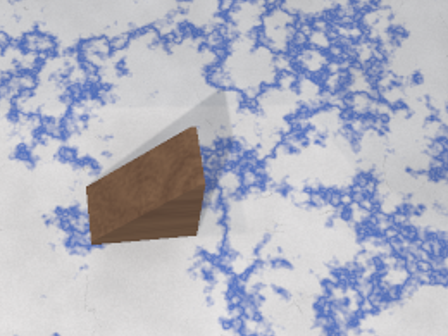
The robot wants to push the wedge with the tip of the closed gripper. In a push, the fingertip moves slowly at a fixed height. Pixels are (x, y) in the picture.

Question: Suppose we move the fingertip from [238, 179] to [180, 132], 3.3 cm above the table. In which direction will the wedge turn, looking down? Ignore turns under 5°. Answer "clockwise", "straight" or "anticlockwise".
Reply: anticlockwise

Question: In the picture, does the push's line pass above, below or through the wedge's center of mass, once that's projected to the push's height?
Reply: Above it

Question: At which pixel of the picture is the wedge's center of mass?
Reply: [157, 194]

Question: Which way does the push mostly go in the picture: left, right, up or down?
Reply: left
